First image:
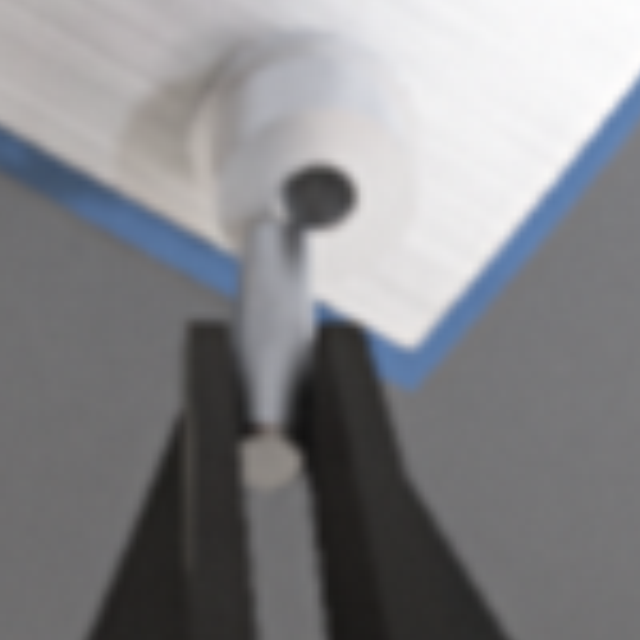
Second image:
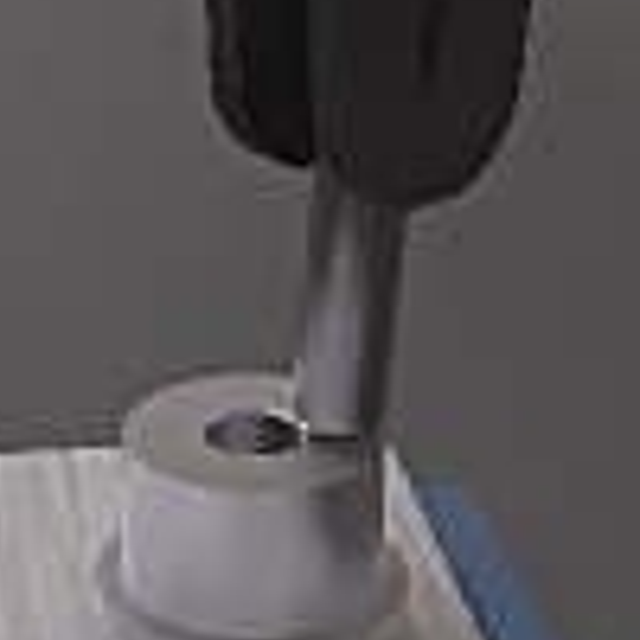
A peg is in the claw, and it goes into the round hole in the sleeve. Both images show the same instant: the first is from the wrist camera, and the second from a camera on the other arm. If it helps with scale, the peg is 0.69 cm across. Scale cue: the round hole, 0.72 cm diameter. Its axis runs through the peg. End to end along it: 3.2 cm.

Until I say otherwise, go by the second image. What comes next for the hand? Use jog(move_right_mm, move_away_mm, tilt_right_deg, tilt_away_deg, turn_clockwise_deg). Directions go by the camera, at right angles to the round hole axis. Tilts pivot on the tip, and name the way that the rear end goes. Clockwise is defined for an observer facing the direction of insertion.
jog(-5.9, -0.6, -4, 4, 0)
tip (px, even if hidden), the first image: (276, 247)
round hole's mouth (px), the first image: (317, 200)
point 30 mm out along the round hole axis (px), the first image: (357, 393)
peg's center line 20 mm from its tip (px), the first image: (271, 372)
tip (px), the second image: (337, 420)
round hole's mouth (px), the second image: (254, 431)
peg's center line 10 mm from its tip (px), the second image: (350, 297)
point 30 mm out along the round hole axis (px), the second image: (261, 36)
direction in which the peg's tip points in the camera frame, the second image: [-0.08, 0.93, 0.35]
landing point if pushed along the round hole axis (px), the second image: (337, 429)
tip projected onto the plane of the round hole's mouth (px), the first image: (276, 244)
